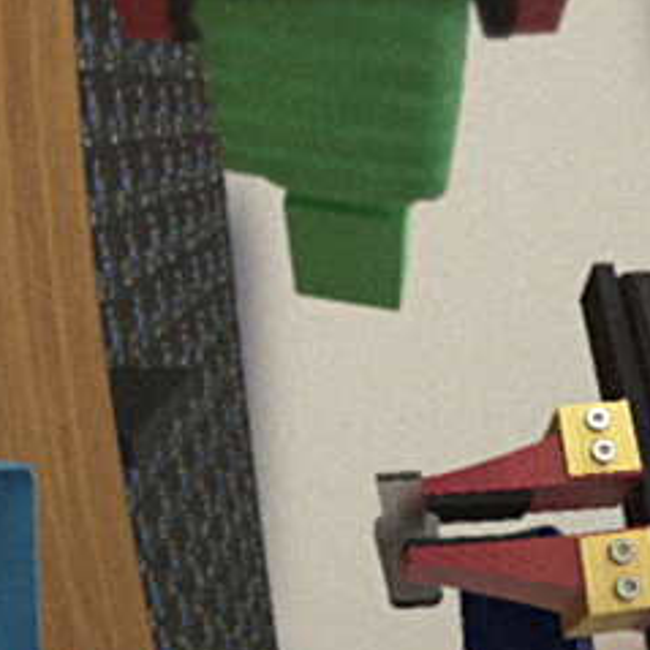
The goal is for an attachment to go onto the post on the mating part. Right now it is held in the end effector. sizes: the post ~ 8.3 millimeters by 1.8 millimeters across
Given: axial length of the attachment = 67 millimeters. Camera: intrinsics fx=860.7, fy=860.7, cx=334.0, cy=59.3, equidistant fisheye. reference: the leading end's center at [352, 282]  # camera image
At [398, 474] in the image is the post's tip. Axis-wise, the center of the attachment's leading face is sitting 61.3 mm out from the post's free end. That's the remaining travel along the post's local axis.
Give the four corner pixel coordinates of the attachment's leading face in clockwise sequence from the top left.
[306, 252], [409, 268], [400, 313], [294, 295]
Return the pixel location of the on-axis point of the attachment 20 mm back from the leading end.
[348, 180]
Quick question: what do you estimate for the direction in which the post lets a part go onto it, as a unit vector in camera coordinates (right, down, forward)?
[0.11, 0.77, 0.62]
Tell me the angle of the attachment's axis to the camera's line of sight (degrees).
32
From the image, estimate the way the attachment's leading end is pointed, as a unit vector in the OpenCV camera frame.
[0.04, 0.73, 0.68]
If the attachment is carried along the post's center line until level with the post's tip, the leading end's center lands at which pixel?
[386, 479]
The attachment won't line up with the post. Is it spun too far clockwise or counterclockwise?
It's spun 13° too far clockwise.
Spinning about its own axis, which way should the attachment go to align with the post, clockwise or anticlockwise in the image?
It should go anticlockwise.
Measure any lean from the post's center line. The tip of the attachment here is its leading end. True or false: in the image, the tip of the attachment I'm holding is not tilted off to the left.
False
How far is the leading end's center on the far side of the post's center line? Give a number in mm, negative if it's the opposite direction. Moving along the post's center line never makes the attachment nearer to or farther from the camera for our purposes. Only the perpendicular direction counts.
-0.5
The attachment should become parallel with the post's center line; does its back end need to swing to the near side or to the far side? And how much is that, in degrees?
5 deg to the far side
